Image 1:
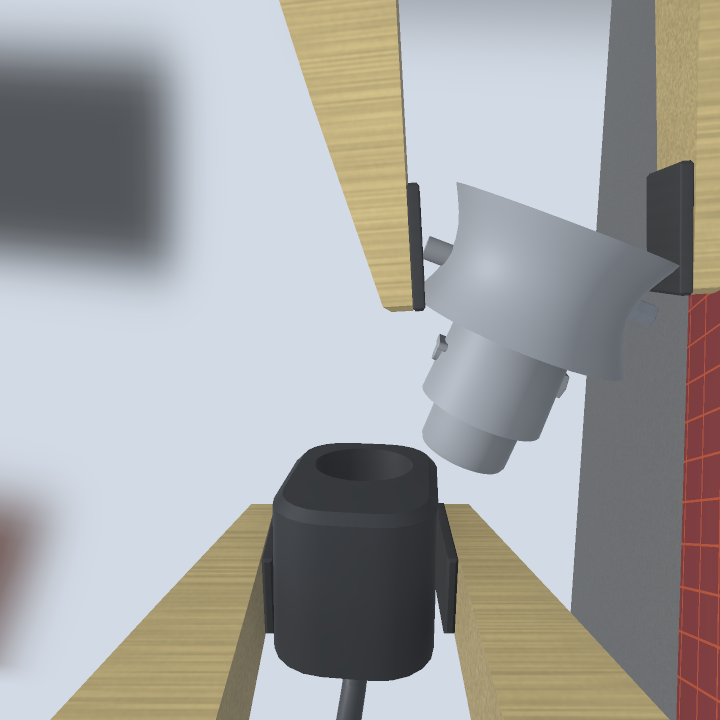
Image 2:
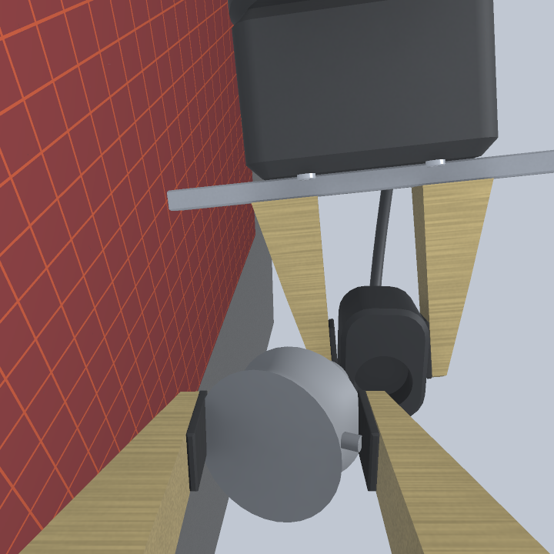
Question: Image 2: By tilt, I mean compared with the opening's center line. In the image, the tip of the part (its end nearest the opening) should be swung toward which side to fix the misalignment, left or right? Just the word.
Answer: left
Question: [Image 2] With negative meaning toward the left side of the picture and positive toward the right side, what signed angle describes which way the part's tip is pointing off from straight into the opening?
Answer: +19°
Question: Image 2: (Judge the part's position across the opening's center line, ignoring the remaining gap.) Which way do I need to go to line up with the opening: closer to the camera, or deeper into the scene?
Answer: Deeper into the scene.
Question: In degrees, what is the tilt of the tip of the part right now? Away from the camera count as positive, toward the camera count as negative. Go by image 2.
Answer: +8°
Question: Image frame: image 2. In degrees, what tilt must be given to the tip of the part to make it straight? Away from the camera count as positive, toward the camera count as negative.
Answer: -8°
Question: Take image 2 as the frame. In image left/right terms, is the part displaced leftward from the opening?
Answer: Yes
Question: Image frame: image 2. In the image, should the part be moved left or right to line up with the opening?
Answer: Right
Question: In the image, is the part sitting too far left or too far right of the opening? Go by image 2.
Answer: Left
